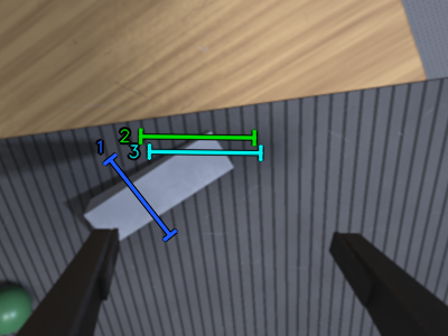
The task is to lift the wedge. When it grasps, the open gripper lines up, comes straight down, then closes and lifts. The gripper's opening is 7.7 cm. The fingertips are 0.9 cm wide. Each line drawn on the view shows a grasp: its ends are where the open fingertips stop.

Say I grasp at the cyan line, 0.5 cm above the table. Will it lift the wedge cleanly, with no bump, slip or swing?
No
